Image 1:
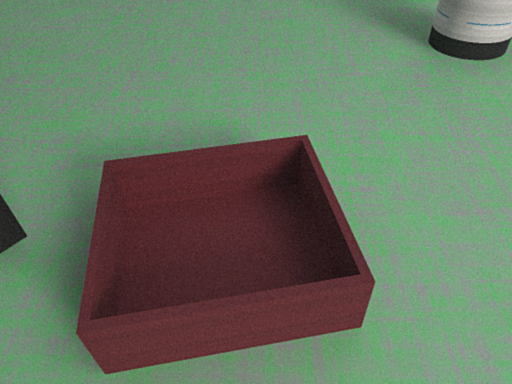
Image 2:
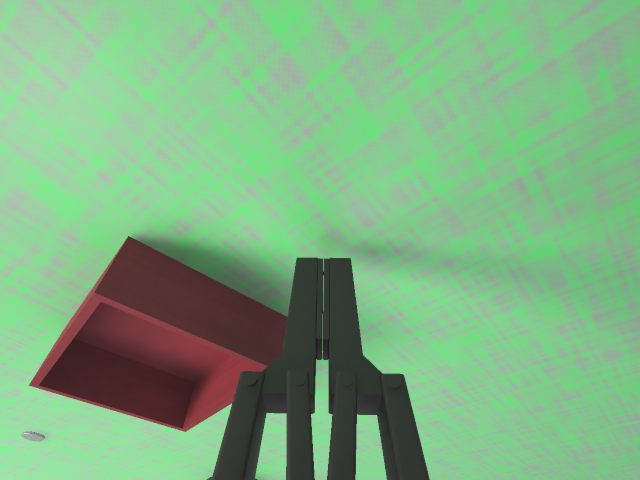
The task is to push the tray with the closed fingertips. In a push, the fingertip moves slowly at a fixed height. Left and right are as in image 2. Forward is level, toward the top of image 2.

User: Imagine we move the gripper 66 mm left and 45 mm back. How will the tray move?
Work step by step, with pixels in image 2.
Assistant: The push goes from [323, 269] to [197, 326].
In image 2, it goes mostly left.
The center of mass is at [164, 342].
The push's line passes through the center of mass.
Pushing left, through the center of mass, slides it with almost no turn.
Answer: It slides along with almost no turn.
